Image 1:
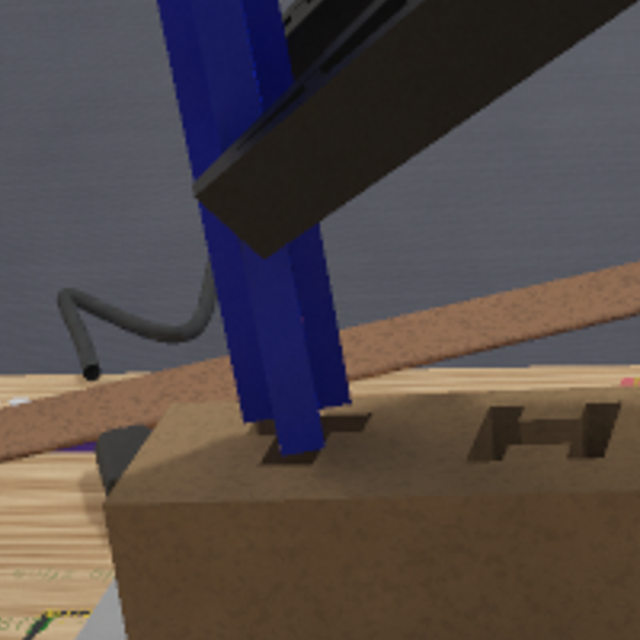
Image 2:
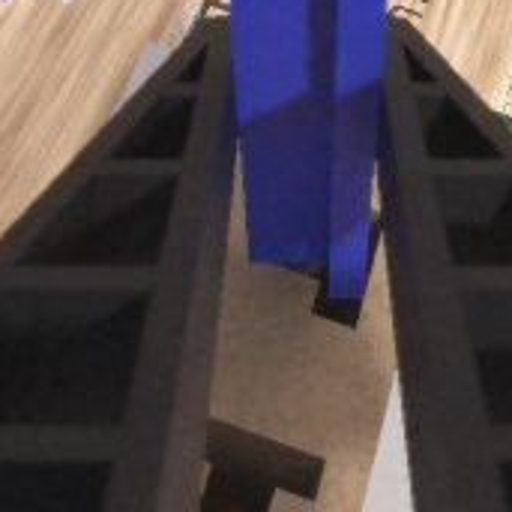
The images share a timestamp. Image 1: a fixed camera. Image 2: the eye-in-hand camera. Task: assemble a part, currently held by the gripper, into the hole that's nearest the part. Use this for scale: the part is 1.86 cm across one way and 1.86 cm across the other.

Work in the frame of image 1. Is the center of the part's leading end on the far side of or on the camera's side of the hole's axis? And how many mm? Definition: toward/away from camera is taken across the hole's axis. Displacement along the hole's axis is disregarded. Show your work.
Image 1: tip at [299, 424], hole at [299, 440]
Image 2: tip at [305, 241], hole at [313, 249]
Let g be the gap along the axis, d the offset away from image 1's camera, and s the offset to the right in image 1
s ≈ 0.3 mm
In image 1 it looks 2.6 mm out along the axis: 0.92 g + 0.39 d = 2.6
In image 2 it looks -1.6 mm across the axis (right is positive): 0.95 d + 0.31 s = -1.6
Solving: g = 3.6 mm, d = -1.8 mm
So: camera's side, 1.8 mm

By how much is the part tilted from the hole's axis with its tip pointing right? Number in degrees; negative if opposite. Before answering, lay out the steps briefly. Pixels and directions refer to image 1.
Tip at [299, 424]
50 mm back along its center line: [247, 157]
If it were straight, that would be at [256, 141]
The difference has a component of 11.1 px left
At about 6.27 px/mm, that's 11.1 / 6.27 = 1.8 mm
Its top leans asin(1.8 / 50) = 2° that way, so its tip points right
So: 2

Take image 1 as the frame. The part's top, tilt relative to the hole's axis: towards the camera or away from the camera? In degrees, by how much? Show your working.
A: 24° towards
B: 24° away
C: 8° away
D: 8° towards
If it were straight, the part would be seen about 68° from end-on
It's seen about 60° from end-on
Its top leans 68 - 60 = 8° towards the camera, so its tip points away from the camera
So: D

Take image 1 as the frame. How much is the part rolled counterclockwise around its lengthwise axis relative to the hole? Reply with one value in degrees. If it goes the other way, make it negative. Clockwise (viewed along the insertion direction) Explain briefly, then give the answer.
Across its tip, its midline runs from [244, 434] to [354, 414]
Matched to the hole, that would run from [246, 426] to [353, 422]
So it's rolled about 17° counterclockwise
So: 17
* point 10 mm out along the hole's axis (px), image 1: [291, 385]
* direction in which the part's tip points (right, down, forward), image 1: [0.21, 0.84, 0.49]
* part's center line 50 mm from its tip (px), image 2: [305, 77]
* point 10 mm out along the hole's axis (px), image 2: [321, 224]
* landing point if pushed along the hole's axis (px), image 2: [302, 250]
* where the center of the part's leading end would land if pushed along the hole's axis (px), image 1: [302, 443]

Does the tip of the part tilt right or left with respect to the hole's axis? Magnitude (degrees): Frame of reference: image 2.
right, 8°
